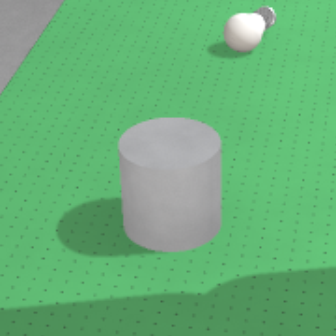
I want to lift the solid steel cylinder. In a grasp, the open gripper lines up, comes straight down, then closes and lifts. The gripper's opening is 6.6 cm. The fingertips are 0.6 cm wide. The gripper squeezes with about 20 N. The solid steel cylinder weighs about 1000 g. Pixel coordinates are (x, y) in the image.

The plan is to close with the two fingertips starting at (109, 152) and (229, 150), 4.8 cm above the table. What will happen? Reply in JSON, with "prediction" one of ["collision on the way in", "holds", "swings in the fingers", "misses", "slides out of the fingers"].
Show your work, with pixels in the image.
Way in: clear.
The fingers overlap it by 0.6 cm from their tips.
Width at the pads: 5.5 cm
Once gripped, the pads press on it head-on.
Weight: about 1000 g
Center of mass: (171, 183), 0.1 cm horizontally from the middle of where it's gripped
The pads can hold that.
Answer: {"prediction": "holds"}
